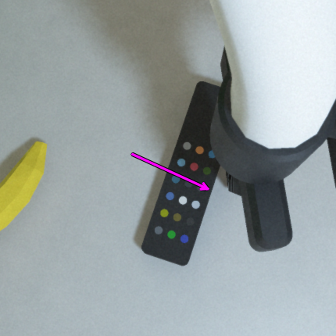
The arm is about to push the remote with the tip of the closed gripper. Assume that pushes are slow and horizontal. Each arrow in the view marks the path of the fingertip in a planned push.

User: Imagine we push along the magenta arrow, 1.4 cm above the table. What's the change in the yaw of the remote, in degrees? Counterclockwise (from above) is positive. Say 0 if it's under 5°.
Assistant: 29
